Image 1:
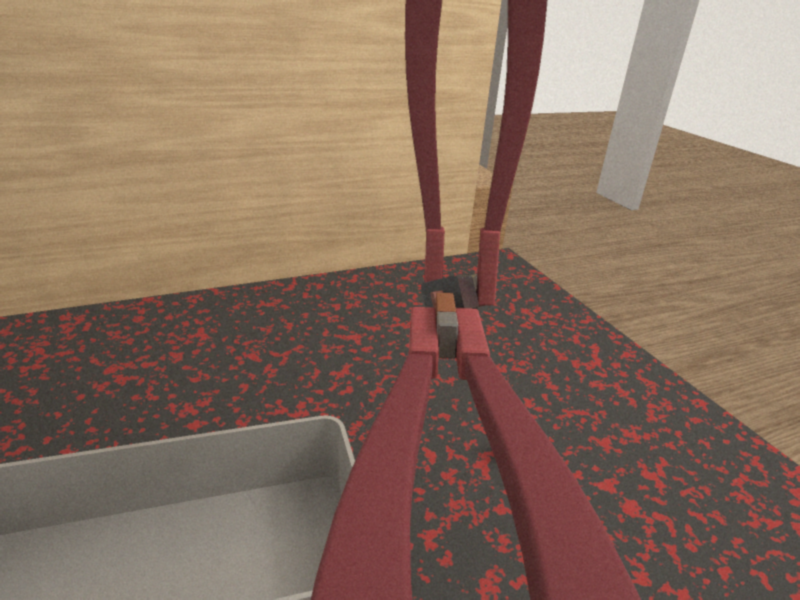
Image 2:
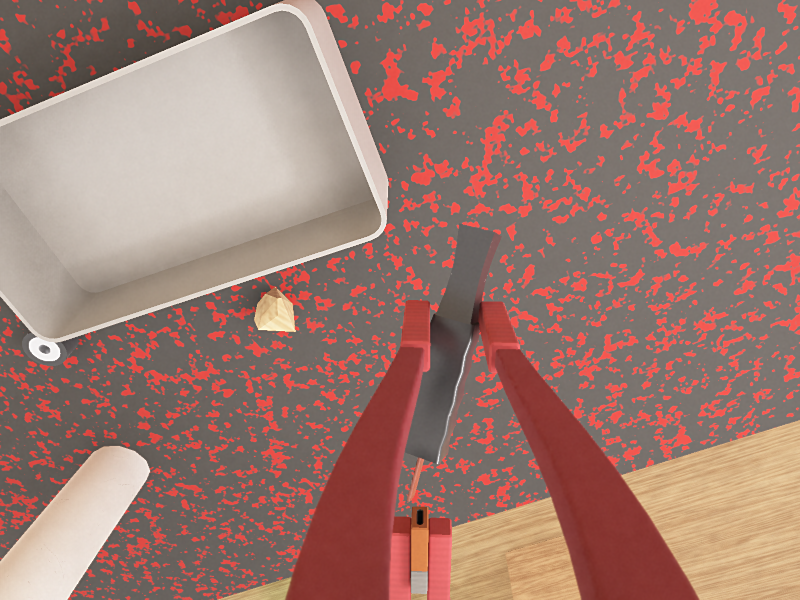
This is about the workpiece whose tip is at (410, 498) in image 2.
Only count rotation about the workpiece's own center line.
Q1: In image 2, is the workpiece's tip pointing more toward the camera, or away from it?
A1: Away

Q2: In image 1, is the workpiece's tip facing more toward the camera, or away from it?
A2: Toward

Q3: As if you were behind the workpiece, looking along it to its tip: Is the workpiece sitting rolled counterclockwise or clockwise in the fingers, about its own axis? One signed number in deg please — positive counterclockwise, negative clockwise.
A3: -15
